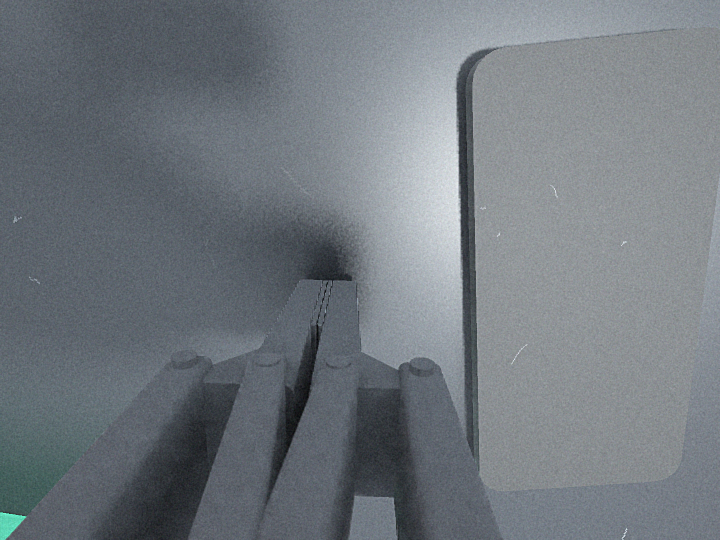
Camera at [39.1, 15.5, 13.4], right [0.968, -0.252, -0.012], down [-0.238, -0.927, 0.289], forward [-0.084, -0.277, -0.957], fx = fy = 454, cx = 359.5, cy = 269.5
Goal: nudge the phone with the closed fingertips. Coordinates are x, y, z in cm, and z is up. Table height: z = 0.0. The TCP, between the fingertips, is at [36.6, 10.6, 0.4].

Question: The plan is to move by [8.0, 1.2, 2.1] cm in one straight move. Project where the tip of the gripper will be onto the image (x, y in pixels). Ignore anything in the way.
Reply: [623, 231]

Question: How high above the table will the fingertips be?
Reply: 2.5 cm

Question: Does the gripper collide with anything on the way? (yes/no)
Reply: no

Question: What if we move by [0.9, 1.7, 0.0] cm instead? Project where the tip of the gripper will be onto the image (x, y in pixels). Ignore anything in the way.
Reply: [342, 258]
